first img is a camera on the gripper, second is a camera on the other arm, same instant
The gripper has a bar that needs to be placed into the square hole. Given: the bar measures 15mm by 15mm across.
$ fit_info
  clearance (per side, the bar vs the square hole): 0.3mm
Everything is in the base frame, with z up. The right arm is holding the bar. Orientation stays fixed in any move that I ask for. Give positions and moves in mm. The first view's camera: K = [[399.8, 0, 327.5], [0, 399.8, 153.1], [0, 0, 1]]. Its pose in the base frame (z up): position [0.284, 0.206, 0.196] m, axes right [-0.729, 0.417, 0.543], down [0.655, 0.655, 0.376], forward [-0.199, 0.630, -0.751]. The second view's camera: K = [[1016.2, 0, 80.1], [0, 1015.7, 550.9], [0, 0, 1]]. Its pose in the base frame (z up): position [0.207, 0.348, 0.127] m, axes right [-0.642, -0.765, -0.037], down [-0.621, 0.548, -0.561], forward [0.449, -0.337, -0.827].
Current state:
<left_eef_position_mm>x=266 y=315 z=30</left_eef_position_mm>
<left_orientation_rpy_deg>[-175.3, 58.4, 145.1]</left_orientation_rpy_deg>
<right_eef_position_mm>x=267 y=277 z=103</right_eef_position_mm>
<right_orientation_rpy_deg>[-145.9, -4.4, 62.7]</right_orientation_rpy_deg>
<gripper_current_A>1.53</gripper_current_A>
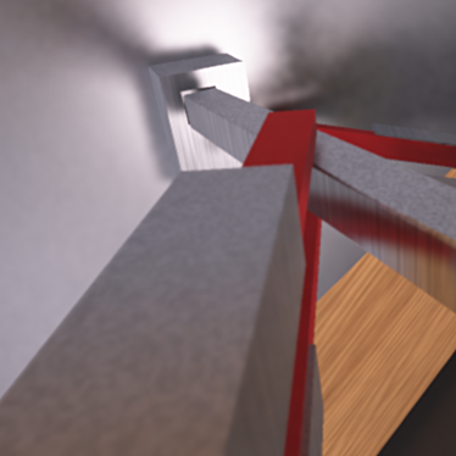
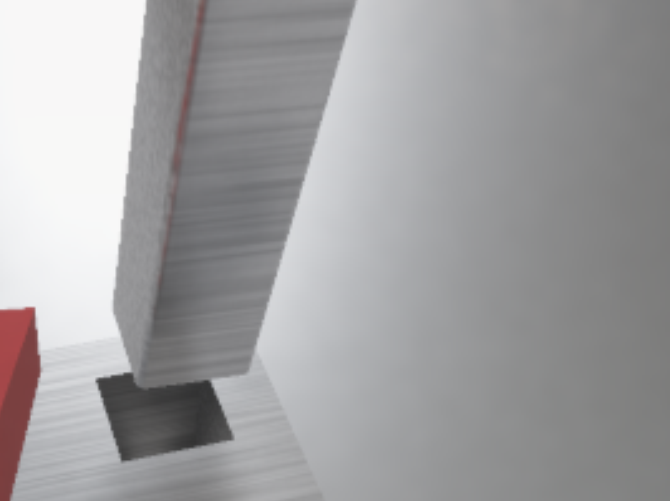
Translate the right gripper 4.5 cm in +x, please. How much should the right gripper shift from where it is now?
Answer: x=45 y=0 z=0
